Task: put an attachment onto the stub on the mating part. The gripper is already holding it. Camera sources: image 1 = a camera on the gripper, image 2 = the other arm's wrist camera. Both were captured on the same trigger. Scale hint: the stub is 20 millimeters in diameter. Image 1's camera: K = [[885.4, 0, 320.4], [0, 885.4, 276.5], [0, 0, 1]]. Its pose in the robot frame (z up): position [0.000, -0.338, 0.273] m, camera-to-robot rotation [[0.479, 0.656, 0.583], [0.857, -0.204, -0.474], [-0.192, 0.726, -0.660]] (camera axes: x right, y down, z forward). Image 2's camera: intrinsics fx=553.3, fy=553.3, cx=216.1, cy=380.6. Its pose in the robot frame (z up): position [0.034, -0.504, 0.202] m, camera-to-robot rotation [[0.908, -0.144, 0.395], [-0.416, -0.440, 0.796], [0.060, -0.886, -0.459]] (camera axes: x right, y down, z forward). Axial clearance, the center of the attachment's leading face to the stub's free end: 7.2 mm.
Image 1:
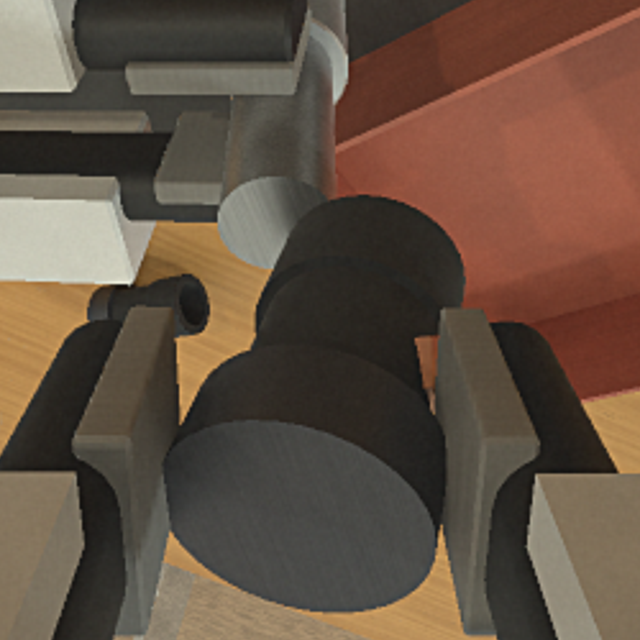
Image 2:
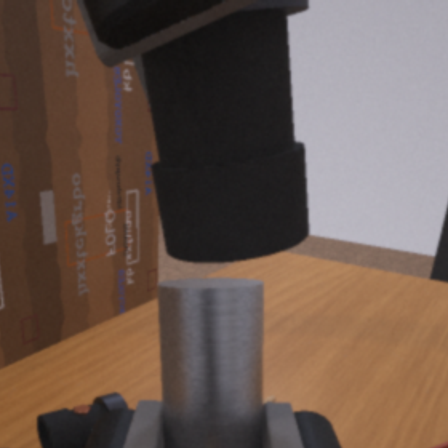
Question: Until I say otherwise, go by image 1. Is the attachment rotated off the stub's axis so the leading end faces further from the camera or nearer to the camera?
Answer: Further
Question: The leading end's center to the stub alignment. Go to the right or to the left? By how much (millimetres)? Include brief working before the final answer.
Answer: Leading end at (372,273), stub at (277,225)
Gap along the axis ≈ 7.2 mm
Pushed straight on, it lands at (370,245)
Its miss has a component of 92.8 px to the right
Scale that way ≈ 5.95 px/mm
Offset = 92.8 / 5.95 = 15.6 mm
Answer: 15.6 mm left
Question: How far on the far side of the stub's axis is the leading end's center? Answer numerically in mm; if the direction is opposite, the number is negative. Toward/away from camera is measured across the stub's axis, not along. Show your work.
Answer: Image 1: leading end at (372,273), stub at (277,225)
Image 2: leading end at (236,240), stub at (210,282)
Let g be the gap along the axis, d the offset away from image 1's camera, and s the offset to the right in image 1
s ≈ 15.6 mm
In image 1 it looks 7.2 mm out along the axis: 0.64 g + 0.77 d - 0.06 s = 7.2
In image 2 it looks 8.6 mm out along the axis: 1.0 g - 0.01 d + 0.1 s = 8.6
Solving: g = 7.1 mm, d = 4.7 mm
Answer: 4.7
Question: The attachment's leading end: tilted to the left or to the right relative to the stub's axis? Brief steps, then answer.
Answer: Leading end at (372,273)
50 mm back along its center line: (295,514)
If it were straight, that would be at (393,549)
The difference has a component of 97.2 px to the left
At about 8.26 px/mm, that's 97.2 / 8.26 = 11.8 mm
Its tail end leans asin(11.8 / 50) = 14° that way, so its leading end points to the right
Answer: Right
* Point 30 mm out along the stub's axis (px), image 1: (271,360)
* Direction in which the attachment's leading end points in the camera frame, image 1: [0.23, -0.58, 0.78]
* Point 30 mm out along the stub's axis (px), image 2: (207,107)
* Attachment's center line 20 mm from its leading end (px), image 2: (224,138)
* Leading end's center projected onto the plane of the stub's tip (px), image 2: (237,275)
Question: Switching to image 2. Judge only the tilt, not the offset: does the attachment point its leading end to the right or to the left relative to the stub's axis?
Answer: Right
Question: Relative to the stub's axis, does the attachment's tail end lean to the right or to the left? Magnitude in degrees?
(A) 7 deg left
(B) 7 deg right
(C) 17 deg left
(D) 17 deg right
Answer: A
